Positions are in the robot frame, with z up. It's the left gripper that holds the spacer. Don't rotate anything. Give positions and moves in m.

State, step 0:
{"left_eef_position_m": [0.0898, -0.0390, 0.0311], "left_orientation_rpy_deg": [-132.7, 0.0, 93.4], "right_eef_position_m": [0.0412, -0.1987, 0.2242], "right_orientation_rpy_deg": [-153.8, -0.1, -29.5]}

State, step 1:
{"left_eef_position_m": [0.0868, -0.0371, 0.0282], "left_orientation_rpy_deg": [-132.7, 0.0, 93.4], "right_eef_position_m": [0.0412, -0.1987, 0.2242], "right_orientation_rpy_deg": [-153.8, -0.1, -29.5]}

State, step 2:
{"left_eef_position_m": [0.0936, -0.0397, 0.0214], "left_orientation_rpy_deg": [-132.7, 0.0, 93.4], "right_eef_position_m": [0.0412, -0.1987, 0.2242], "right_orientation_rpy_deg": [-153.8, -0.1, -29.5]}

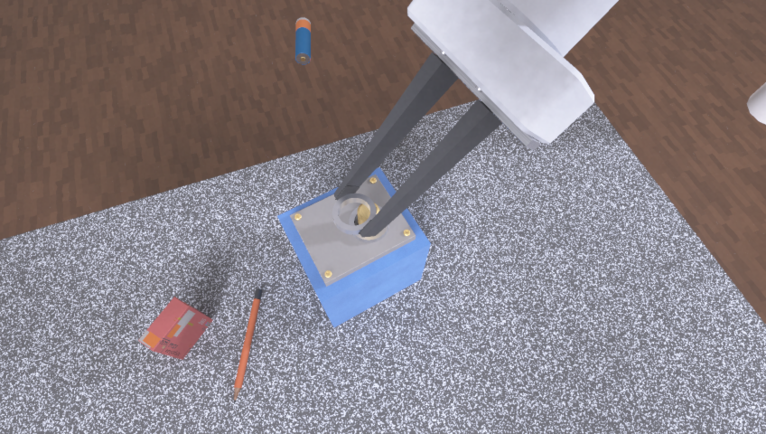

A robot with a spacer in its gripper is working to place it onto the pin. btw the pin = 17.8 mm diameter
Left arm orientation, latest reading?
[-132.7, 0.0, 93.4]

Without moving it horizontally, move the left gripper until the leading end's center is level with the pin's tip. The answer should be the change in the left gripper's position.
[0.0000, 0.0000, -0.0033]
